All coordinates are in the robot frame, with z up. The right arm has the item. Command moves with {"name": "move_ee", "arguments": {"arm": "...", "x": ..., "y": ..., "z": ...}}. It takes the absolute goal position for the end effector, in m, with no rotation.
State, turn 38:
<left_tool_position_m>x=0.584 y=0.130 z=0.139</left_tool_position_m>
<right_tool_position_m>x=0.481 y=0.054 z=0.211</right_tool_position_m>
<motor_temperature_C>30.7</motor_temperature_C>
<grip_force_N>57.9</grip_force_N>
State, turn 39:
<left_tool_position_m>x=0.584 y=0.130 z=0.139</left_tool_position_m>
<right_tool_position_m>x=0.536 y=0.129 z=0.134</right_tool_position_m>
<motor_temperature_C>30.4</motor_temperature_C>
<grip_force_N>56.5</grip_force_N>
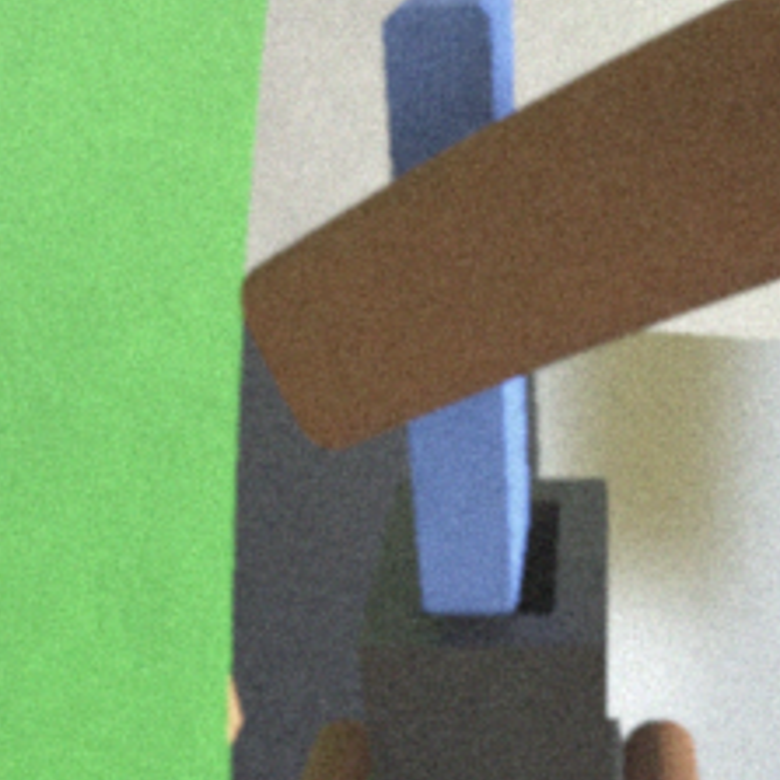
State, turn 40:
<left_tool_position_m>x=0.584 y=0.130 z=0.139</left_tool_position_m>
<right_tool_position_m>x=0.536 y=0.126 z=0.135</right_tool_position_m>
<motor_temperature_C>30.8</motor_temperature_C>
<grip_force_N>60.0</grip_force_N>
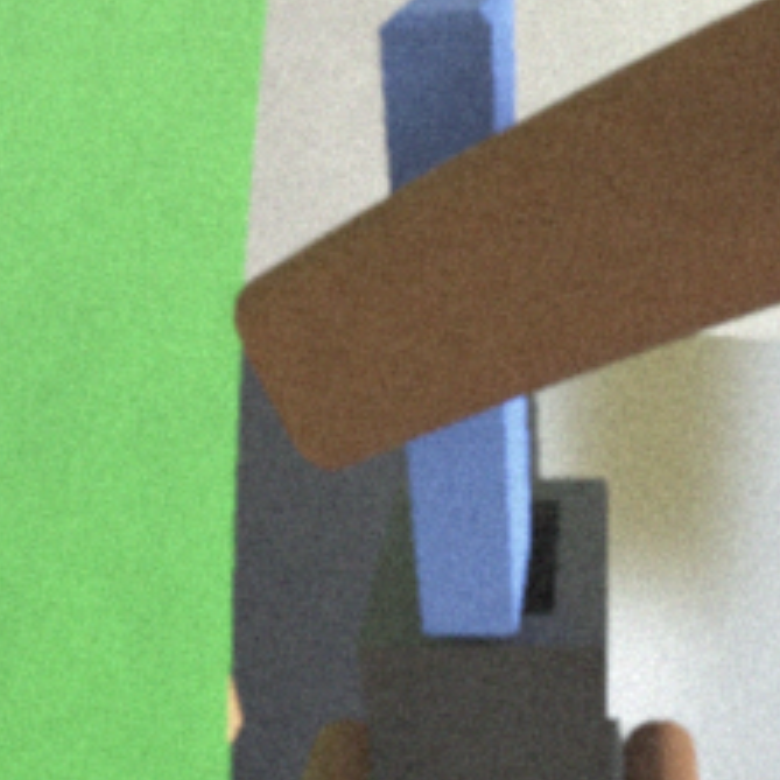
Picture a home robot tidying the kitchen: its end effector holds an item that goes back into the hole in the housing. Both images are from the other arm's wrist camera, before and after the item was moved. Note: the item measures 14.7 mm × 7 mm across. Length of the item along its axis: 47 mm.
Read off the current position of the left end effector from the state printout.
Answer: x=0.584 y=0.130 z=0.139
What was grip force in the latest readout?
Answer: 60.0 N
